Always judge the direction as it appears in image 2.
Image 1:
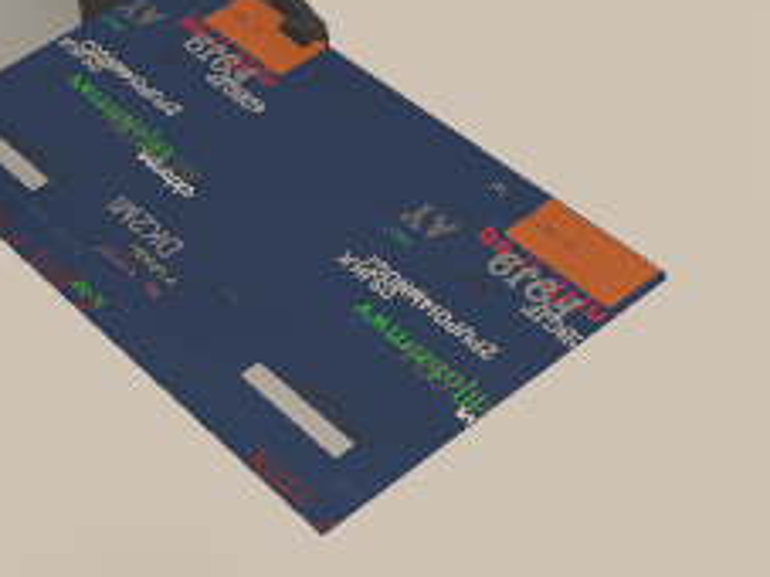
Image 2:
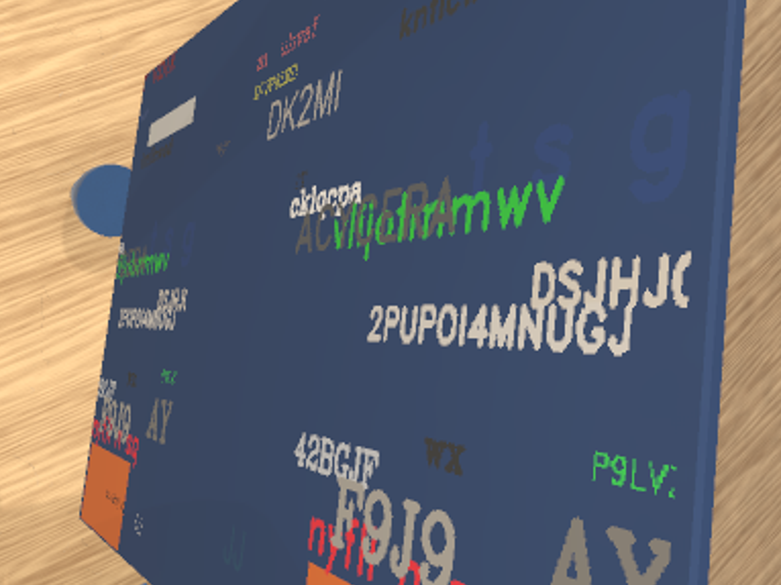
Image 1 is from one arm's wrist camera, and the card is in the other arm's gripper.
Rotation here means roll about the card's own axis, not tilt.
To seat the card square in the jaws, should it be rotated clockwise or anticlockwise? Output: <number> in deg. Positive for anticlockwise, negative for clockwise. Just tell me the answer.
9.7

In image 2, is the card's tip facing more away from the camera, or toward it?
away

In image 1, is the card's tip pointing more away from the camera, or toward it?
toward

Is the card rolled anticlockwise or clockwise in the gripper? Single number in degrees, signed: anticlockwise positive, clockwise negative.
-9.7
